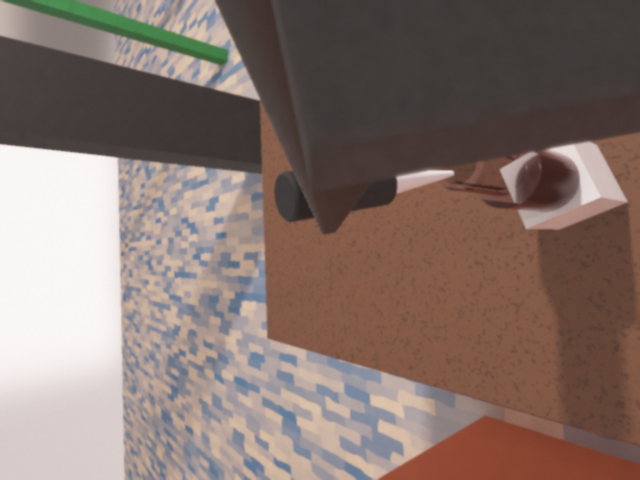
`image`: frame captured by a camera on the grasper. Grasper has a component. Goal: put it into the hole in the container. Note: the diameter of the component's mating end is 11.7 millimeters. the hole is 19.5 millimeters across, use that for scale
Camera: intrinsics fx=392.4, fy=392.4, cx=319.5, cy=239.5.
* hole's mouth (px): (457, 163)
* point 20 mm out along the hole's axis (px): (433, 158)
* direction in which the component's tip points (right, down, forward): [0.85, -0.18, 0.50]

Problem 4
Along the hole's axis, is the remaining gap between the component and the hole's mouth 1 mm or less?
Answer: yes
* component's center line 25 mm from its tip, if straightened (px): (420, 168)
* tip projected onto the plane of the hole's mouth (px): (452, 173)

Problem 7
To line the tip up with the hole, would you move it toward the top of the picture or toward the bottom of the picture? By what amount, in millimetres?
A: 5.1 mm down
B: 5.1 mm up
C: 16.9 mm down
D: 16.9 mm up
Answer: B

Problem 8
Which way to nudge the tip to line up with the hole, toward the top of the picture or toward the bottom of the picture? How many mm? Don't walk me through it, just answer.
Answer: up, 5.1 mm

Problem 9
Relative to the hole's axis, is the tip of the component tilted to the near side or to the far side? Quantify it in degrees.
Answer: near side, 6 degrees

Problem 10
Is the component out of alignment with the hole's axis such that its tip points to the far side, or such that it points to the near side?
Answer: near side

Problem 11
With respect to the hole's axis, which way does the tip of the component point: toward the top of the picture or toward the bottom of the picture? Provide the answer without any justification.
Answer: up
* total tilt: 13 degrees
